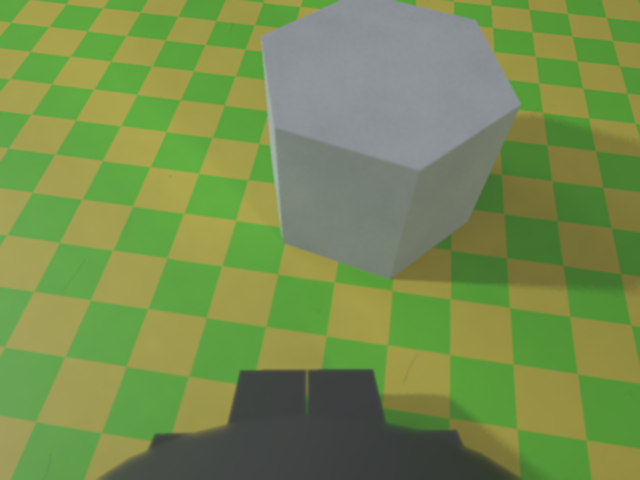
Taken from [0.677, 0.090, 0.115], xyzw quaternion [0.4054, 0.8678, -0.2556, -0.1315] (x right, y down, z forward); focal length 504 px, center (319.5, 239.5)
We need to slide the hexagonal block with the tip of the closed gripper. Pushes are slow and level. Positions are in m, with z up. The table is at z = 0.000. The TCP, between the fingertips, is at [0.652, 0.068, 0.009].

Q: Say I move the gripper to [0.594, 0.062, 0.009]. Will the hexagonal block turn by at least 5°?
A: Yes

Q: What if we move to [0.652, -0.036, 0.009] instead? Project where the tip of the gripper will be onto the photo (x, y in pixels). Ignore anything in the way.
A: [24, 148]

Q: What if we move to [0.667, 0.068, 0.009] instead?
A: [259, 440]

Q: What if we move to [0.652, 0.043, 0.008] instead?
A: [224, 316]
